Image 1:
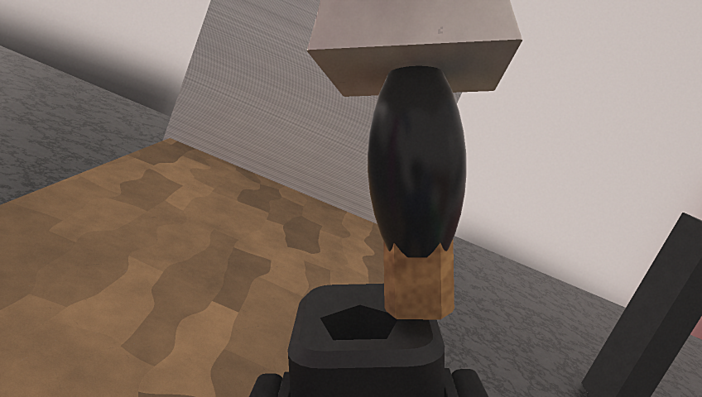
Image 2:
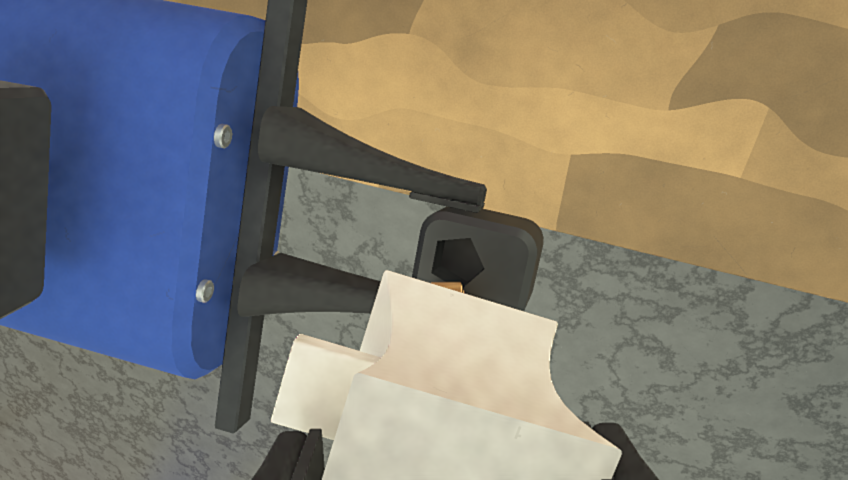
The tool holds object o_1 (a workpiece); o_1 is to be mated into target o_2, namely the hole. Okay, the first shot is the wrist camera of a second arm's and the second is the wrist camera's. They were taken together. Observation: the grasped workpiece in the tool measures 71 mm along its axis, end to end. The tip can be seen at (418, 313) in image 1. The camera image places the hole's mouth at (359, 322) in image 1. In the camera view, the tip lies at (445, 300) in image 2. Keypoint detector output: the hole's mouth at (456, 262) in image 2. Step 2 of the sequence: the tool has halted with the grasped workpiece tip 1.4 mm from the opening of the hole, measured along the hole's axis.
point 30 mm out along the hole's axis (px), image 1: (353, 105)
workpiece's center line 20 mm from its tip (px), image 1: (416, 168)
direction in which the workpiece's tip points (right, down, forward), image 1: [0.01, 1.00, -0.02]
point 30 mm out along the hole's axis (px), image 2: (416, 298)
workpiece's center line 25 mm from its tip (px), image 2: (447, 347)
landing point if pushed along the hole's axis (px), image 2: (447, 299)
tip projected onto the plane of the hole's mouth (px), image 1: (418, 322)
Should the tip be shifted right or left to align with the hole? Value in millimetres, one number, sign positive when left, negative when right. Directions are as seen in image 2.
-1.9
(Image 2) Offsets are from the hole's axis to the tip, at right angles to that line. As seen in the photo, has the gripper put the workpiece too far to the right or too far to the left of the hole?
It has put it too far to the left.
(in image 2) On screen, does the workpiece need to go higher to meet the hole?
Yes
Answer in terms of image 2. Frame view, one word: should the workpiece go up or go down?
up
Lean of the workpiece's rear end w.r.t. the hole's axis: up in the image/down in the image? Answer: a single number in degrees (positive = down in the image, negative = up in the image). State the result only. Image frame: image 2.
3
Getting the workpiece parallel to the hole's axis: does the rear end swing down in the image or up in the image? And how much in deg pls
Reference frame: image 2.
3° up
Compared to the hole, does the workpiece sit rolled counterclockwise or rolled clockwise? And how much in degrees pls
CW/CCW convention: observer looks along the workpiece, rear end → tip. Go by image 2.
7° clockwise
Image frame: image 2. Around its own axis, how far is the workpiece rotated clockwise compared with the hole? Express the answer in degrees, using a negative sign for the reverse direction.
7
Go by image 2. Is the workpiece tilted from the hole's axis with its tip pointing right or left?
left
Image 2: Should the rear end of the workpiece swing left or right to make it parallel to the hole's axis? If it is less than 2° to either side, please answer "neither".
left
